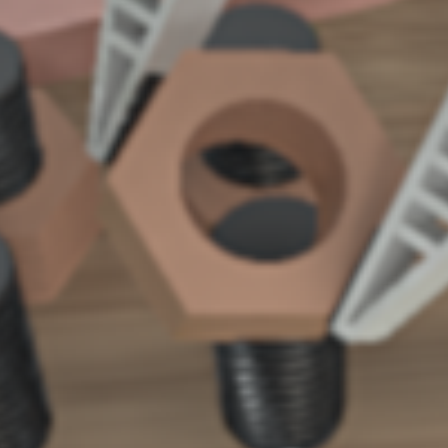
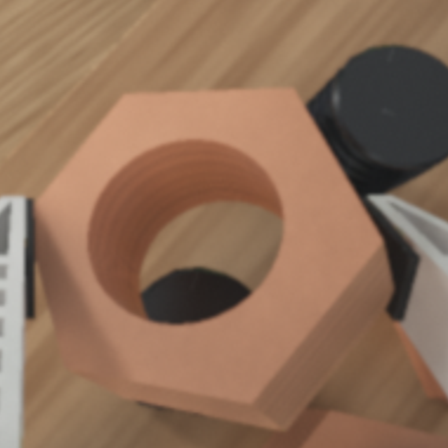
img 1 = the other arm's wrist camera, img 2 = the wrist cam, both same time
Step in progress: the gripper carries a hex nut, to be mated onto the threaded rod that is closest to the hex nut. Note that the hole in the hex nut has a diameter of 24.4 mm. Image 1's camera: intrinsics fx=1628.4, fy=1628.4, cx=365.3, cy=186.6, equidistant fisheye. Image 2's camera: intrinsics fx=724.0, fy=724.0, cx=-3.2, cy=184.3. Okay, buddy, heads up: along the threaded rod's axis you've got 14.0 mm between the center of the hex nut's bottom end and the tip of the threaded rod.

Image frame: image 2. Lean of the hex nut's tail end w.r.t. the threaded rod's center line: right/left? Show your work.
Leading end at (220, 278)
20 mm back along its center line: (180, 228)
If it were straight, that would be at (262, 254)
The difference has a component of 74.7 px left
At about 8.42 px/mm, that's 74.7 / 8.42 = 8.9 mm
Its tail end leans asin(8.9 / 20) = 26° that way, so its leading end points right
Answer: Left
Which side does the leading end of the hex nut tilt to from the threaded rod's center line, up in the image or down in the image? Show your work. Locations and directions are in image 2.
Leading end at (220, 278)
20 mm back along its center line: (180, 228)
If it were straight, that would be at (262, 254)
The difference has a component of 30.4 px up in the image
At about 8.2 px/mm, that's 30.4 / 8.2 = 3.7 mm
Its tail end leans asin(3.7 / 20) = 11° that way, so its leading end points down in the image
Answer: Down
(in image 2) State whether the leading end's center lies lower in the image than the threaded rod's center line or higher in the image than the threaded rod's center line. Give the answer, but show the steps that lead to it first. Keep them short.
Leading end at (220, 278), threaded rod at (203, 338)
Gap along the axis ≈ 14.0 mm
Pushed straight on, it lands at (199, 291)
Its miss has a component of 47.8 px up in the image
Scale that way ≈ 6.28 px/mm
Offset = 47.8 / 6.28 = 7.6 mm
Answer: Higher
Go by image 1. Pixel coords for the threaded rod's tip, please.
(276, 245)
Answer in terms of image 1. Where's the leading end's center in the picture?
(240, 215)
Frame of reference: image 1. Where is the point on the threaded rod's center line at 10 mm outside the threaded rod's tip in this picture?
(275, 204)
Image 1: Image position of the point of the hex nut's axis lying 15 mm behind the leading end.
(257, 190)
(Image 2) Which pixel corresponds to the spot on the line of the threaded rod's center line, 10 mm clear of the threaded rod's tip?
(218, 334)
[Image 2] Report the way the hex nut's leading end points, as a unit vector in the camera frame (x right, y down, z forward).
[0.49, 0.41, 0.77]
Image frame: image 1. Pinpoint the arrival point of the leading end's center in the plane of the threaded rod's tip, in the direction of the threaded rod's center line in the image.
(244, 273)
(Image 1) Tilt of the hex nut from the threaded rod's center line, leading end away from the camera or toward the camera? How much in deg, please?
27° away
